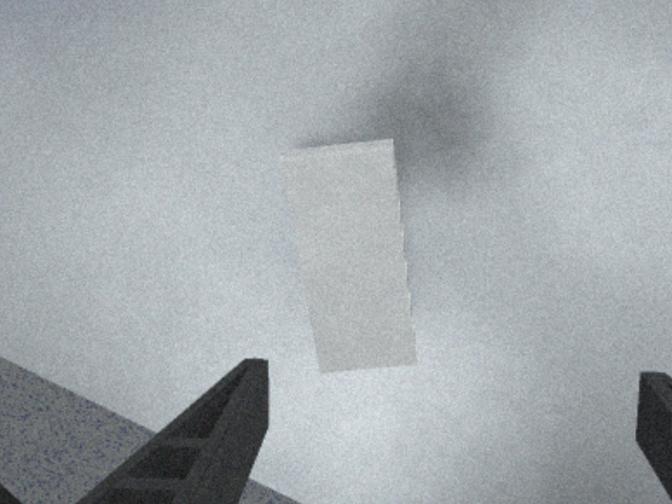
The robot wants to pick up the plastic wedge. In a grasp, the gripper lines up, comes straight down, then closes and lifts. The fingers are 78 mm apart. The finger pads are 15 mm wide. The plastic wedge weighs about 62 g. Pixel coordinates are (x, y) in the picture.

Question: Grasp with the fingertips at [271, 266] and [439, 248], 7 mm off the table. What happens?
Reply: It's held firmly, and lifts cleanly.
